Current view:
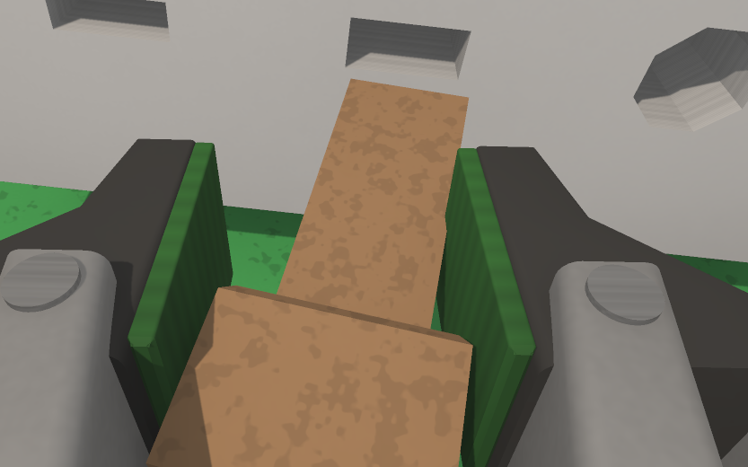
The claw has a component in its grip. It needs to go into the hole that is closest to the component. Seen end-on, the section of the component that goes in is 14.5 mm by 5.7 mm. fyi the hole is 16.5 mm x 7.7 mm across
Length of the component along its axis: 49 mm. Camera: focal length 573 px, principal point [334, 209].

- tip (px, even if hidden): [407, 101]
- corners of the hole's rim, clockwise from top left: [350, 17], [471, 31], [457, 80], [345, 67]
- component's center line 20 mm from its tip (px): [375, 230]
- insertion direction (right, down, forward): [0.06, -0.69, 0.72]
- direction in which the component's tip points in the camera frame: [0.25, -0.79, 0.56]
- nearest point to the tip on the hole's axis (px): [408, 97]
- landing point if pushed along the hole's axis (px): [405, 53]
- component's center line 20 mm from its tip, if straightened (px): [413, 211]
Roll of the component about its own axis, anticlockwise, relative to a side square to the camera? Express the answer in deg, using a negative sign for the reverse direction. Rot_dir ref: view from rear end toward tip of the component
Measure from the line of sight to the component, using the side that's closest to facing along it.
5
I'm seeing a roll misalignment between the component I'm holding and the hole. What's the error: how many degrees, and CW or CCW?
4° CCW
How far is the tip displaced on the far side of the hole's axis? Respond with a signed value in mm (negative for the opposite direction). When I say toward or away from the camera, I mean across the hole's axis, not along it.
0.6
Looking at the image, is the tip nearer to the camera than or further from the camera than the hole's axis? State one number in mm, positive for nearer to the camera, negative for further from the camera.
-0.6
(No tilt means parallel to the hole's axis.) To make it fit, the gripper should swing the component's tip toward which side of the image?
Left
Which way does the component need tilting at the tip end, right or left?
Left
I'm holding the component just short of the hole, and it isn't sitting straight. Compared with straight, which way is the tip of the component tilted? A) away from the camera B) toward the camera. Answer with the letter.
B
